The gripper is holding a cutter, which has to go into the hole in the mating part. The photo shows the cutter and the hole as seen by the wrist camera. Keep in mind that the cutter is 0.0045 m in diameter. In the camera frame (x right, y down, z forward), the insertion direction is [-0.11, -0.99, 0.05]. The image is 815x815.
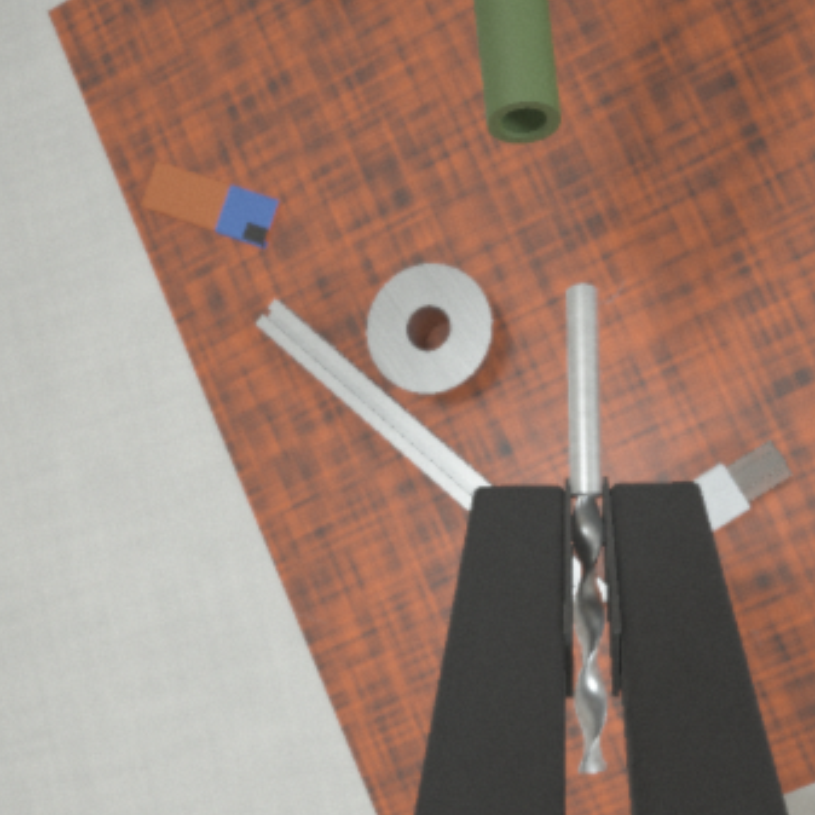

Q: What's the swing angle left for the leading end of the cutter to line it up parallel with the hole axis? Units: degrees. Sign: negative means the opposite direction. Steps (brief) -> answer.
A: Leading end at (582,288)
50 mm back along its center line: (590,655)
If it were straight, that would be at (622,652)
The difference has a component of 33.1 px left
At about 7.55 px/mm, that's 33.1 / 7.55 = 4.4 mm
Its rear end leans asin(4.4 / 50) = 5° that way, so its leading end points right
Final answer: 5
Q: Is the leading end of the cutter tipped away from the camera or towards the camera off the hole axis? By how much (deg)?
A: away, 3°
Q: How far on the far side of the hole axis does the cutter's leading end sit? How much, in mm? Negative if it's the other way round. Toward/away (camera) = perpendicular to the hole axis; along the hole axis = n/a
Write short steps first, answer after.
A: Leading end at (582,288), hole at (524,123)
Gap along the axis ≈ 20.9 mm
Pushed straight in, it lands at (565,141)
Its miss has a component of 22.5 px away from the camera
Scale that way ≈ 4.04 px/mm
Offset = 22.5 / 4.04 = 5.6 mm
Final answer: 5.6
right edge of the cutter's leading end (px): (595,287)
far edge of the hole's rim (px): (526,135)
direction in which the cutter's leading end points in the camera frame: [-0.02, -0.99, 0.11]
